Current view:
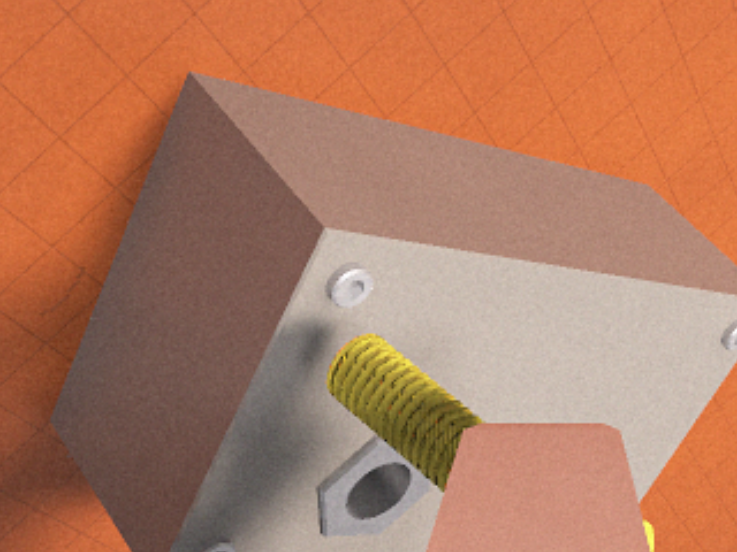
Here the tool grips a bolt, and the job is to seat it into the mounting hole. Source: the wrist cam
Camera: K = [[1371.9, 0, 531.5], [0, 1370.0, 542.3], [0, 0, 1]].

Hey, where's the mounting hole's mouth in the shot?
(378, 491)
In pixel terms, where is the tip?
(355, 365)
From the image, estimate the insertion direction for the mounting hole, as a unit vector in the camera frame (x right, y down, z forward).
[-0.56, -0.68, 0.48]
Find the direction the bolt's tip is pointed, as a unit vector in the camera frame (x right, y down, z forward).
[-0.69, -0.59, 0.42]
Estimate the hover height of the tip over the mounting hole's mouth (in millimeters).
6.4
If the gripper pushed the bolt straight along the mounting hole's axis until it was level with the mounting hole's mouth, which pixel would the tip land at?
(324, 327)
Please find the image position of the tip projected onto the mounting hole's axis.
(406, 526)
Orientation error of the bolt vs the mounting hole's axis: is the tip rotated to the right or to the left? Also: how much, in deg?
9 deg left
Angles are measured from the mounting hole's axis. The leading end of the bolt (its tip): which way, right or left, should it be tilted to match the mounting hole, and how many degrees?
Right, 9°
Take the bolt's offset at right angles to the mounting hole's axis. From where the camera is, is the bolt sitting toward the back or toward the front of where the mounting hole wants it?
front
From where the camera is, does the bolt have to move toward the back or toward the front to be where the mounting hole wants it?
back
